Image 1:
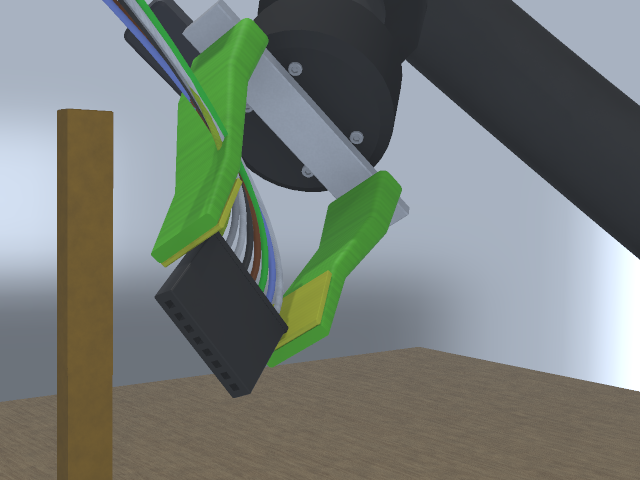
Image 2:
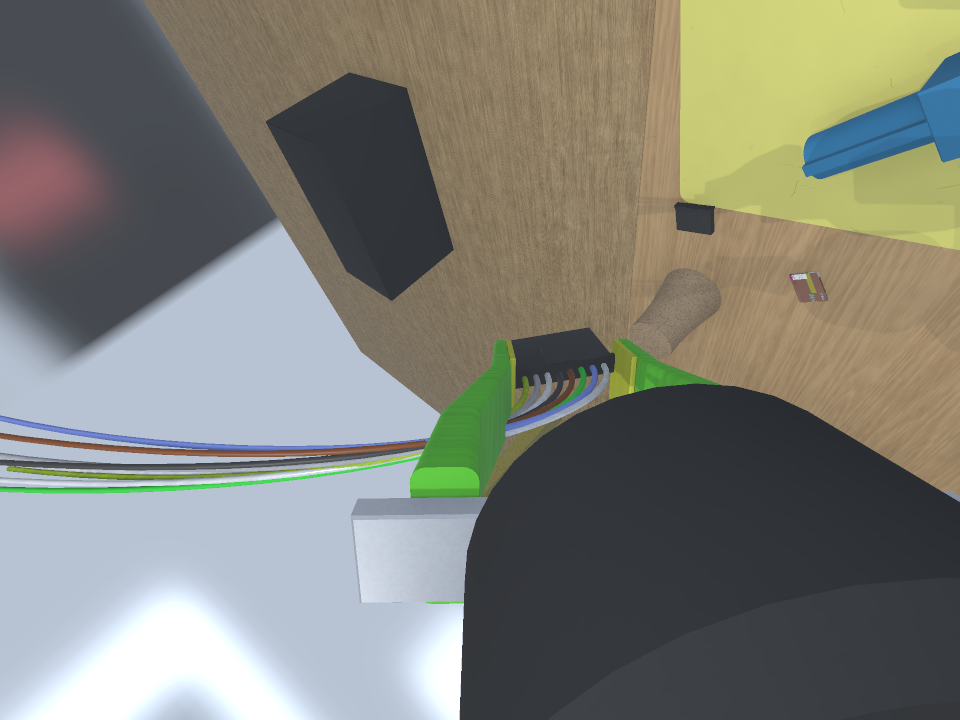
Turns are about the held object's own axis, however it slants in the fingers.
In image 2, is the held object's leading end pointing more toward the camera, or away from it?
Away
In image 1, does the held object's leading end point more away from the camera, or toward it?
Toward
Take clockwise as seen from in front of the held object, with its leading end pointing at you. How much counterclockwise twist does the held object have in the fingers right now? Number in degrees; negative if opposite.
-7
